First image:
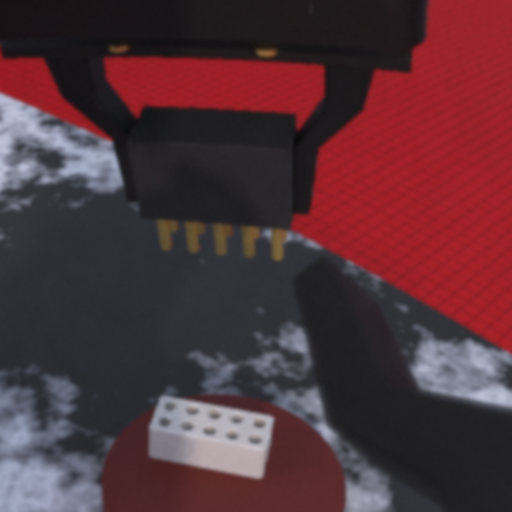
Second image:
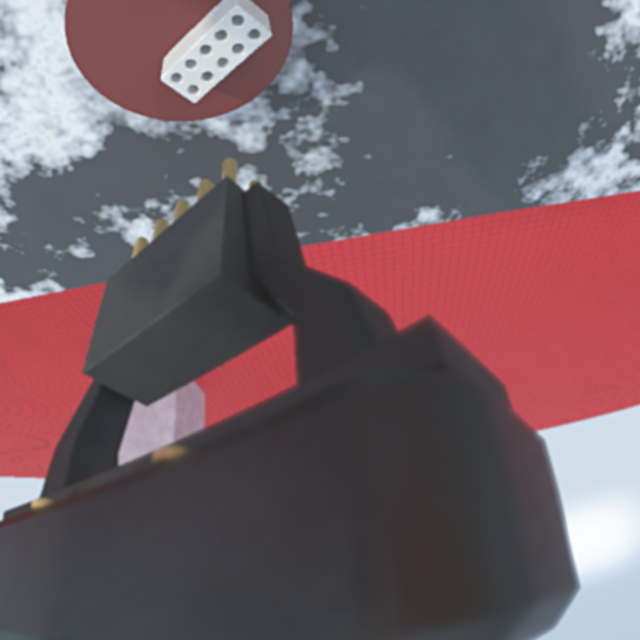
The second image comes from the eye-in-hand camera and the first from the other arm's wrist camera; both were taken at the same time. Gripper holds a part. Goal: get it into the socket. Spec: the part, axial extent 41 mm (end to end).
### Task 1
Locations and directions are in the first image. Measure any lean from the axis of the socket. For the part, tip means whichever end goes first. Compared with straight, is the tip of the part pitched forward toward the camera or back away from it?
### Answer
The tip is pitched back away from the camera.
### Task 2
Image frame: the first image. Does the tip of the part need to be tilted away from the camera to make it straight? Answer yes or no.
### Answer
no
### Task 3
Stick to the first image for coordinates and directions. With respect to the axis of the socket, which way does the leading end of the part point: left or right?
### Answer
Right
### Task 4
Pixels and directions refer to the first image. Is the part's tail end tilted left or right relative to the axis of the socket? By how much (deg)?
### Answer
Left, 7 degrees
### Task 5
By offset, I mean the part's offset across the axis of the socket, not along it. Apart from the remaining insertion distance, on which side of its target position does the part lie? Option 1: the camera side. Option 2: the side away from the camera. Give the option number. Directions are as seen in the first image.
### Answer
1
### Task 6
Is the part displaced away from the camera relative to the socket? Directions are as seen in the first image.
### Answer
No
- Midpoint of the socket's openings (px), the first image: [212, 421]
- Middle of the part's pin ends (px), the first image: [224, 241]
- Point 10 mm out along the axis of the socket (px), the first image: [213, 400]
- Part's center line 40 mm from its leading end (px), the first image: [212, 128]
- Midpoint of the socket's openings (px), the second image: [214, 57]
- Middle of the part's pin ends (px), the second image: [195, 214]
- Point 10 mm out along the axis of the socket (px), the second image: [214, 71]
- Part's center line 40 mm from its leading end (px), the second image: [177, 349]
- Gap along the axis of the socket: 0.079 m
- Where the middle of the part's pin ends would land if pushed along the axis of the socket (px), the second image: [202, 50]
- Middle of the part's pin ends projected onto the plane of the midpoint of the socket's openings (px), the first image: [211, 431]
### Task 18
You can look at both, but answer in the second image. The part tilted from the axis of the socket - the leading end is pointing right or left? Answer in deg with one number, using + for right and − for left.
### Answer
3
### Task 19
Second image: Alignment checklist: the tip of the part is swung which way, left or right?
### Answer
right
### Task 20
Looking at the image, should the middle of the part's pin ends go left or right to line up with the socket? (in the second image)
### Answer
Right
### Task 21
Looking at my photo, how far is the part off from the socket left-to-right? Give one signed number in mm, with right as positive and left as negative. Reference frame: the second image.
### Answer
-4 mm
